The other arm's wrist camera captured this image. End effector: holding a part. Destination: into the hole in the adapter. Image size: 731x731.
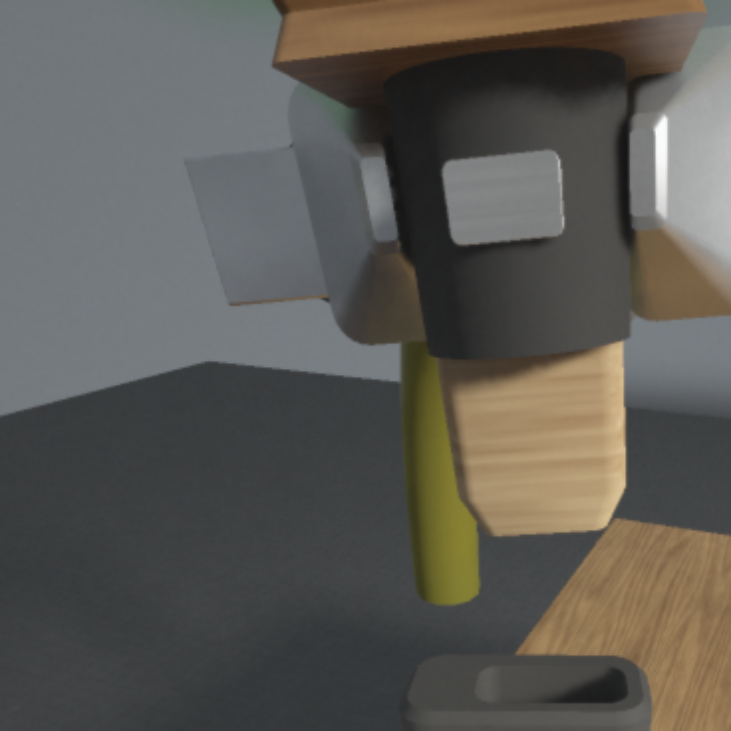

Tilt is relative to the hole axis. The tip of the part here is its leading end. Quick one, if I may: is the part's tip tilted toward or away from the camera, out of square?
Away

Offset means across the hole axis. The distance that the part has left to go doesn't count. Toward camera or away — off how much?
2.6 mm away from the camera.

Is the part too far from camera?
Yes

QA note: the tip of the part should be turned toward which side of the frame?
Left

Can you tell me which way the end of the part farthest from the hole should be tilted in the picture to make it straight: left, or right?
Right

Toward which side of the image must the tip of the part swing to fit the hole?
Left

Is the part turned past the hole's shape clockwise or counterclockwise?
clockwise

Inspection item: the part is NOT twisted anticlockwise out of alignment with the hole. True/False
True

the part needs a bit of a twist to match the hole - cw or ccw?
ccw

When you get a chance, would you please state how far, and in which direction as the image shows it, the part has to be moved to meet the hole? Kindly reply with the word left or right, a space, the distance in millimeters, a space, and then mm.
right 0.8 mm

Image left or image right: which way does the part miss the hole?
Image left
